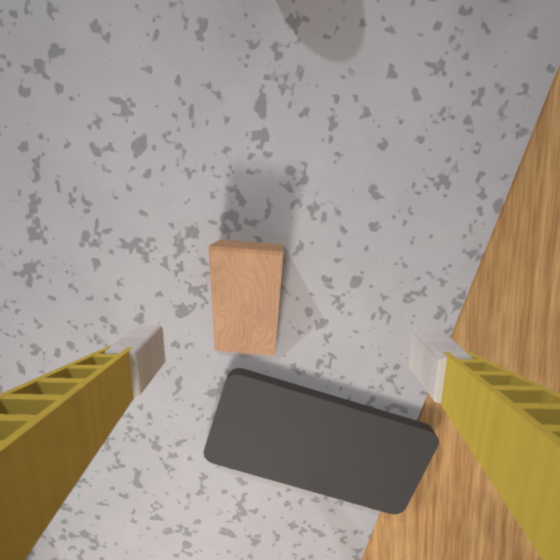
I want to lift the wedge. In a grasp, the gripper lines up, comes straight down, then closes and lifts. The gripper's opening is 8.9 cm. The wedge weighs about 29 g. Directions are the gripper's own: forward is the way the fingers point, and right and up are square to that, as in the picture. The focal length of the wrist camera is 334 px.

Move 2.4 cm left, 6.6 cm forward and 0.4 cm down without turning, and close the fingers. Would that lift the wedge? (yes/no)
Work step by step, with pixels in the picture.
Open fingertips: (165, 300) and (323, 302)
Their height above the table: 2.5 cm
Way in: clear.
Between the pads: nothing. They close 0.3 cm short of it.
Answer: no

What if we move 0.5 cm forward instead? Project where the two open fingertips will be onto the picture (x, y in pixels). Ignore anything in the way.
(169, 339) and (405, 342)

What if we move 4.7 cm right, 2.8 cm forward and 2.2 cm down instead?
(292, 363) and (487, 366)

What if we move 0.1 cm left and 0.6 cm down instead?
(163, 359) and (406, 363)

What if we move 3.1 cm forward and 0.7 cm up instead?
(187, 301) and (386, 304)
